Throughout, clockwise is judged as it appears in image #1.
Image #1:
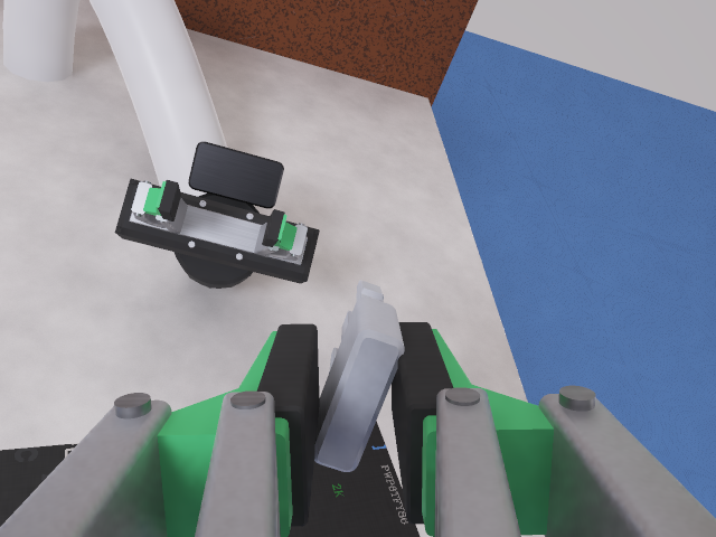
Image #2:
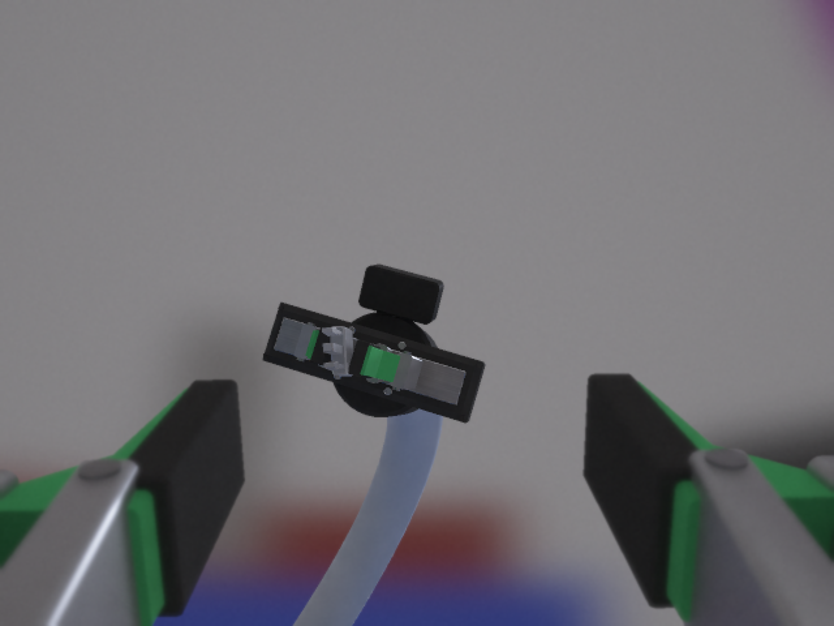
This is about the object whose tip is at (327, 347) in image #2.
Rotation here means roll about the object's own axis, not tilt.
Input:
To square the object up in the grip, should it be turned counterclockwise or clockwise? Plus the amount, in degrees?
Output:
counterclockwise, 21°

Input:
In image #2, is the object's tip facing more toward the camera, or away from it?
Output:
toward

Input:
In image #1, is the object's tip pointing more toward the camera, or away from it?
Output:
away
